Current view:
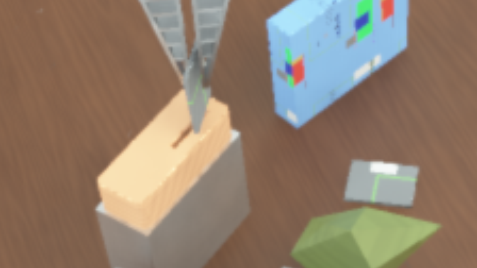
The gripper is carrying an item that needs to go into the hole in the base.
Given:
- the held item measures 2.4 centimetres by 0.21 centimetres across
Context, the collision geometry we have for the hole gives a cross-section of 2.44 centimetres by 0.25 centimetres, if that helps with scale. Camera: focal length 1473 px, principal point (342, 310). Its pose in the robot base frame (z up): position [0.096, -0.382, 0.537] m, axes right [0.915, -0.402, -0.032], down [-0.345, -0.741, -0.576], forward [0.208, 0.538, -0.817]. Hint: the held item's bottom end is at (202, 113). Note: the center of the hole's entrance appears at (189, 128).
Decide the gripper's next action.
Tilt the item's upper end 2° to the right, pivoting on its leading end. Twist it 24° clockwise, as seen from its upper end. Shift the item 6.5 mm to the left and 4.9 mm toward the viewer. Then guide it straight in.

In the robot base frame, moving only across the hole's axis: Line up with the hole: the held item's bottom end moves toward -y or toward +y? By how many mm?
3.3 mm -y

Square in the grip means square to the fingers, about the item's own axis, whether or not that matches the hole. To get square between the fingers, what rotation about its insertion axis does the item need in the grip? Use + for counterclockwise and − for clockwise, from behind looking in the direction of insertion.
17°

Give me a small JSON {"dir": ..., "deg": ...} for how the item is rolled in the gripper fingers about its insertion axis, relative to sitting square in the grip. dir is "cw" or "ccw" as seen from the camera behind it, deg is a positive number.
{"dir": "cw", "deg": 17}

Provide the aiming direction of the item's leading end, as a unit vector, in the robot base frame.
[0.03, -0.04, -1.00]

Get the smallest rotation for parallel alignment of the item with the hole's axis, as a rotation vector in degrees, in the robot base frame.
[2, 2, 0]

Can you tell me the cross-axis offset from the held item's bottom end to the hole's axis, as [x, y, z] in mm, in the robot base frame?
[-7.5, -3.3, 0.0]
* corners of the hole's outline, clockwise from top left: (204, 108), (208, 111), (174, 147), (170, 145)
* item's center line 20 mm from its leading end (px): (195, 79)
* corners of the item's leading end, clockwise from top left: (206, 93), (211, 93), (199, 134), (194, 134)
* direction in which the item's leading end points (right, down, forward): [0.07, 0.59, 0.80]
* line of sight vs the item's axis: 45°
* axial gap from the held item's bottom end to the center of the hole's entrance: 2.2 mm
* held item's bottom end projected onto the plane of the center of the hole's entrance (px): (203, 117)
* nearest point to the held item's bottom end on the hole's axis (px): (189, 124)
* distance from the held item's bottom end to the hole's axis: 8.2 mm
